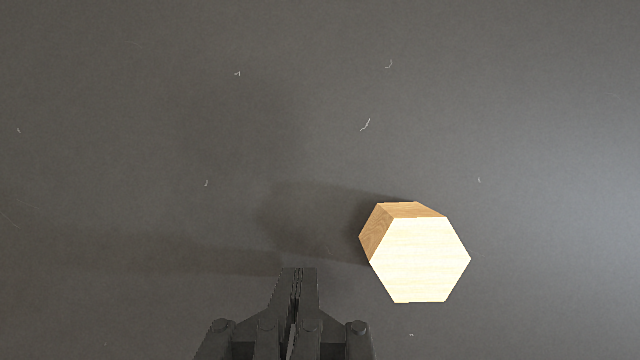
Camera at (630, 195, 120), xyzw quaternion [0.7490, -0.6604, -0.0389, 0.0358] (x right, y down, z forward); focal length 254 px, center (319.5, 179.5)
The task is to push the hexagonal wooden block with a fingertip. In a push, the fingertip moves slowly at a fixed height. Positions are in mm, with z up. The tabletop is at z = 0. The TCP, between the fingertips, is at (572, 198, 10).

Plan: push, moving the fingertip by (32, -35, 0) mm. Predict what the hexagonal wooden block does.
It slides, and turns clockwise by about 35° (seen from above).

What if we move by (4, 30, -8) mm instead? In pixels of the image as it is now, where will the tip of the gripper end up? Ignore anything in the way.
(240, 255)
